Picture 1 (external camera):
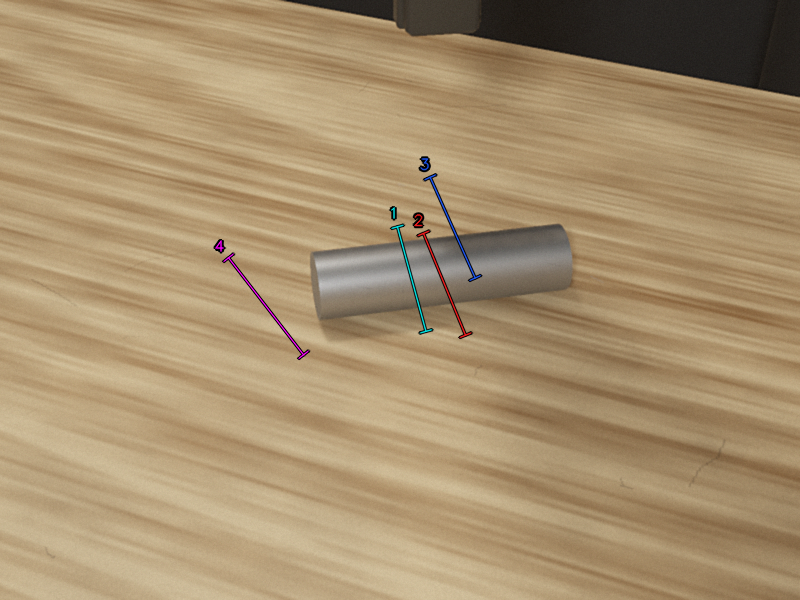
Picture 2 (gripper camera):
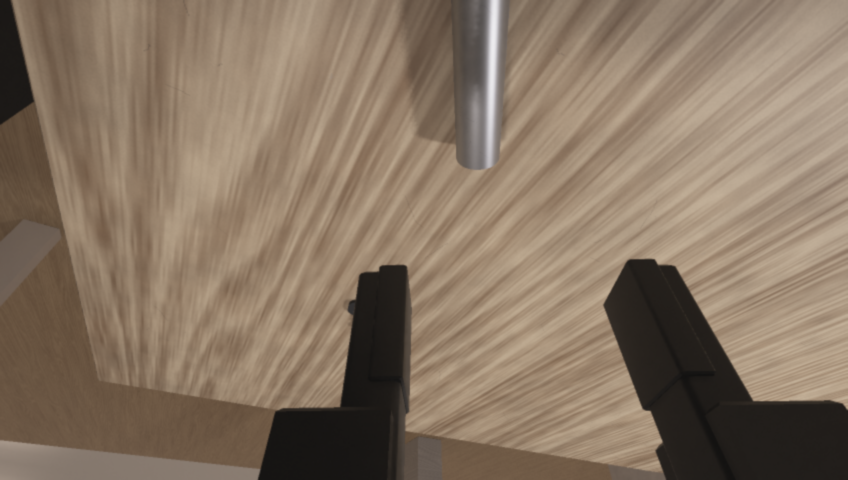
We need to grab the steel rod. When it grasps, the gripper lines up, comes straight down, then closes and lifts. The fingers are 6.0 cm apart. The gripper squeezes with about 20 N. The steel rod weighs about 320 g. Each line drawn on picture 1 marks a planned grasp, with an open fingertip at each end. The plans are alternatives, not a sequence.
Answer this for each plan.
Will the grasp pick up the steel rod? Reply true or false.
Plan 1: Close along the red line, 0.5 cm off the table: true
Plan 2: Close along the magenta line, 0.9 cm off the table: false
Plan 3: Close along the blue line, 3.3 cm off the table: false
